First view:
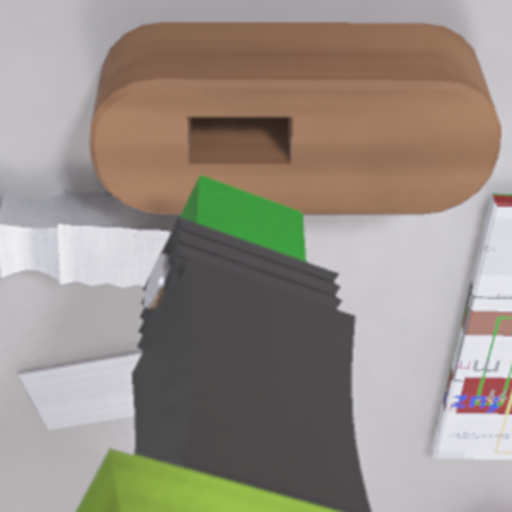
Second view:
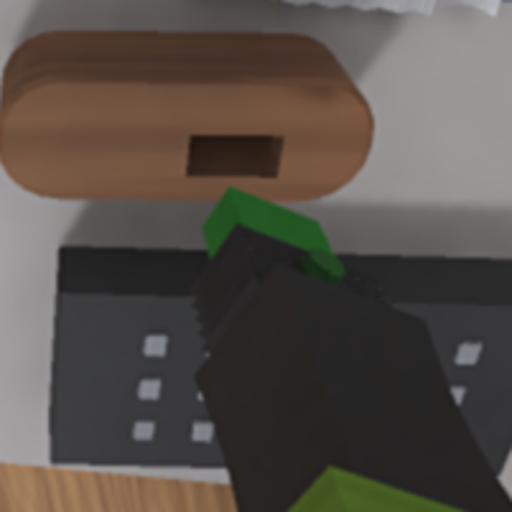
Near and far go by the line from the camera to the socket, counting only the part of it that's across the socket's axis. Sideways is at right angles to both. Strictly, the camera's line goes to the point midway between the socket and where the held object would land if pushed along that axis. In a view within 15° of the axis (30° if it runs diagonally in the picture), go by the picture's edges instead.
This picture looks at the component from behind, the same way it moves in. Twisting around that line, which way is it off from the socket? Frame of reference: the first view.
Clockwise.

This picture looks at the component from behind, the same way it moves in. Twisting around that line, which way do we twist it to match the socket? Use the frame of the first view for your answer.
Counterclockwise.
